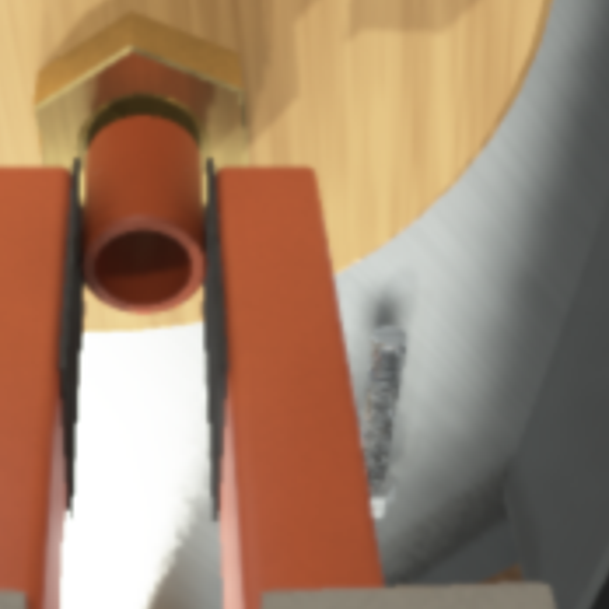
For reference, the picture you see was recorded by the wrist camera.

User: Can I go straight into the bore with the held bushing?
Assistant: Yes. It's lined up and straight, so slide it straight in.
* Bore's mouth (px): [143, 150]
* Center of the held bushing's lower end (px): [143, 164]
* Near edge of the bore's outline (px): [144, 101]
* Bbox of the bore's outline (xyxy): [85, 101, 201, 197]
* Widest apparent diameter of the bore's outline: 116 px
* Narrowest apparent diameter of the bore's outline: 95 px
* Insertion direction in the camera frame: [0.01, -0.65, 0.76]
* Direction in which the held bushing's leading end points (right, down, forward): [0.00, -0.65, 0.76]
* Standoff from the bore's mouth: 2.9 mm
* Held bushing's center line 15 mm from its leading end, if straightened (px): [142, 249]
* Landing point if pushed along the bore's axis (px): [143, 149]
